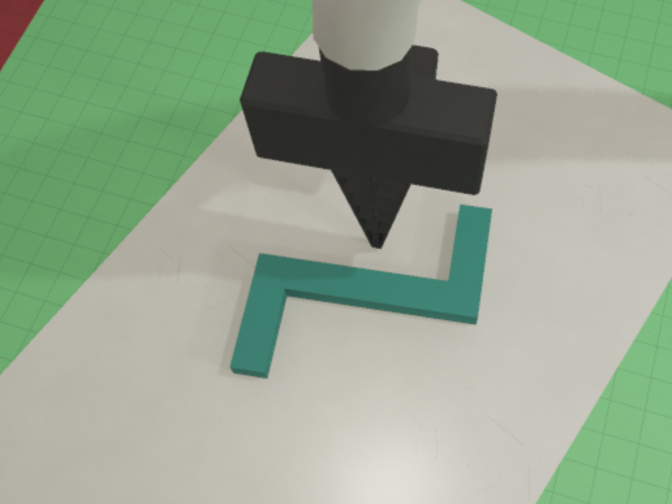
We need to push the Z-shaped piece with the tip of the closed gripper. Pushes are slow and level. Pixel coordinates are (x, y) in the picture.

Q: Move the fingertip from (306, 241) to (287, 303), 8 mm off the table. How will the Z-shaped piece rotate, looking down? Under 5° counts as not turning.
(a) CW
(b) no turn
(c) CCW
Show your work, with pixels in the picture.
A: In the picture, it goes mostly down.
The center of mass is at (366, 288).
The push's line passes left of the center of mass.
Pushing down, left of the center of mass, turns it counterclockwise.
Answer: c
